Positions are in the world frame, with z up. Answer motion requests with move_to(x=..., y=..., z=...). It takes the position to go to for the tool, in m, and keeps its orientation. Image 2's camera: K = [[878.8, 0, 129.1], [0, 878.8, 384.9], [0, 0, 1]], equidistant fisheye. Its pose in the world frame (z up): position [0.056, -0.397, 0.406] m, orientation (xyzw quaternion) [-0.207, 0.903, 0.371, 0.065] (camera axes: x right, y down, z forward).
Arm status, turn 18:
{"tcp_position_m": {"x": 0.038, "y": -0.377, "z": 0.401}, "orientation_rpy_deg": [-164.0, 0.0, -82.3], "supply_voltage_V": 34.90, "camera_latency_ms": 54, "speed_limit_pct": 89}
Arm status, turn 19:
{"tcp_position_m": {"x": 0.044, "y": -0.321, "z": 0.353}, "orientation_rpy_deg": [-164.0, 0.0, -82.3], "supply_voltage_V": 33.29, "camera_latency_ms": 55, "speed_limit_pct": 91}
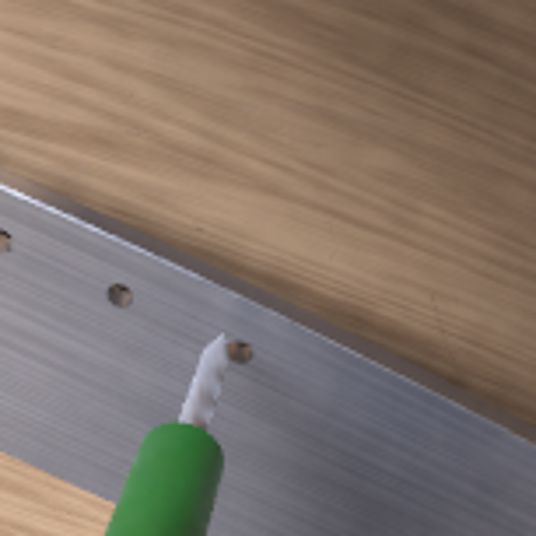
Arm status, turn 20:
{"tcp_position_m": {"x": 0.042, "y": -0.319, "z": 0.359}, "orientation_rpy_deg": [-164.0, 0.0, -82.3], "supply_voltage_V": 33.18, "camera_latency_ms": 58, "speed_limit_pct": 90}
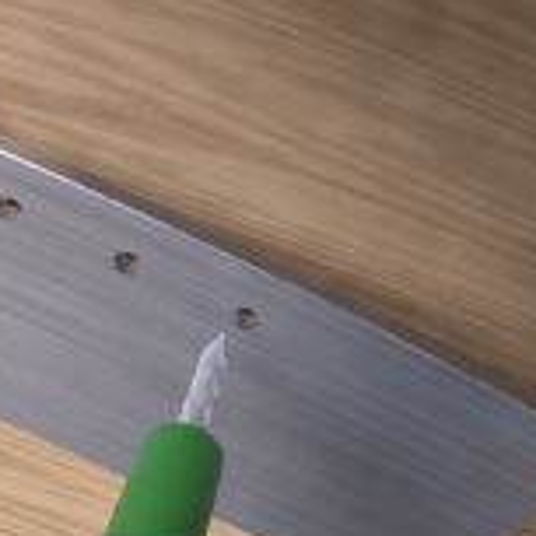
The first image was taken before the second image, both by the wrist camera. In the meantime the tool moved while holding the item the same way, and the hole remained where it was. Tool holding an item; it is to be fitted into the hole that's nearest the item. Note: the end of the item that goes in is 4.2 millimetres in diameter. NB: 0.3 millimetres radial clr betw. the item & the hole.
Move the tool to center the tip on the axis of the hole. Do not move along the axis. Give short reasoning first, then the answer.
Now at {"x": 0.042, "y": -0.319, "z": 0.359}
Move by {"x": -0.003, "y": 0.001, "z": 0.000}
x: 0.042 - 0.003 = 0.039
y: -0.319 + 0.001 = -0.318
z: 0.359 + 0.000 = 0.359
Answer: move_to(x=0.039, y=-0.318, z=0.359)
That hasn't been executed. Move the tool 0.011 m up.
move_to(x=0.042, y=-0.319, z=0.370)
